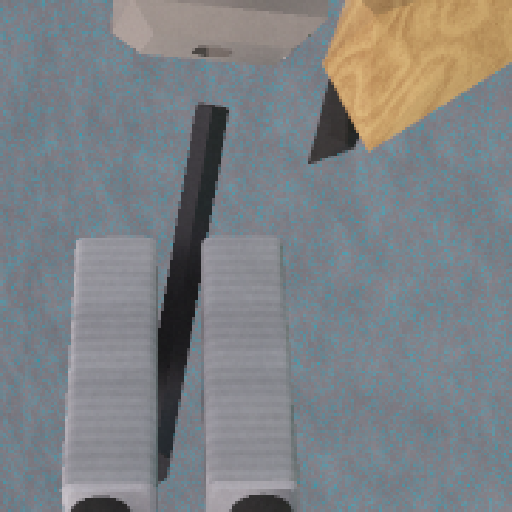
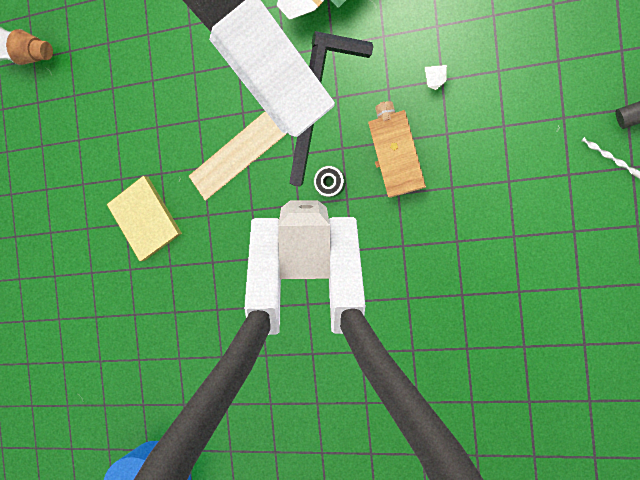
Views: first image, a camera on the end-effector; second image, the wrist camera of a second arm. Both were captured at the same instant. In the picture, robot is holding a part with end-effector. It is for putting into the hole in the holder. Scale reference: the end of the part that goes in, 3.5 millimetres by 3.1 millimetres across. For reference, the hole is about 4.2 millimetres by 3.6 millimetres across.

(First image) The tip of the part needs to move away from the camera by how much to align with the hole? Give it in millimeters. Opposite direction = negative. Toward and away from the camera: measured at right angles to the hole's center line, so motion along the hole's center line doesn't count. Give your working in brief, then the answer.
The first image: tip at [213, 106], hole at [212, 52]
The second image: tip at [296, 184], hole at [305, 206]
Let g be the gap along the axis, d the offset away from the first image's camera, and s the offset to the right in the first image
s ≈ 0.2 mm
In the first image it looks 5.0 mm out along the axis: 0.97 g + 0.26 d = 5.0
In the second image it looks -2.3 mm across the axis (right is positive): 0.98 d - 0.21 s = -2.3
Solving: g = 5.8 mm, d = -2.3 mm
Answer: 2.3
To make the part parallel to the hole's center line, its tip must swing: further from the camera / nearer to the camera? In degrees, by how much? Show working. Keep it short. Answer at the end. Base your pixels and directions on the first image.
If it were straight, the part would be seen about 77° from end-on
It's seen about 87° from end-on
Its tail end leans 87 - 77 = 10° further from the camera, so its tip points nearer to the camera
Answer: 10° further
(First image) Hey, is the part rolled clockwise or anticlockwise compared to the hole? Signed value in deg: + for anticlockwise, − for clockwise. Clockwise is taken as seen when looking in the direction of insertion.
11
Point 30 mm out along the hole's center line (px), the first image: [200, 368]
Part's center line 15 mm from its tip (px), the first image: [186, 265]
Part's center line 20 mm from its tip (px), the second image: [310, 103]
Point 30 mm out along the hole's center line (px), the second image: [304, 82]
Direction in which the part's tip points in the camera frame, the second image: [-0.18, 0.91, 0.37]
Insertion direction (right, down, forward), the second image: [0.00, 0.96, 0.30]
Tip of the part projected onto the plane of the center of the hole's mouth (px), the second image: [296, 207]
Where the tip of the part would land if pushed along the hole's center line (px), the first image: [215, 45]
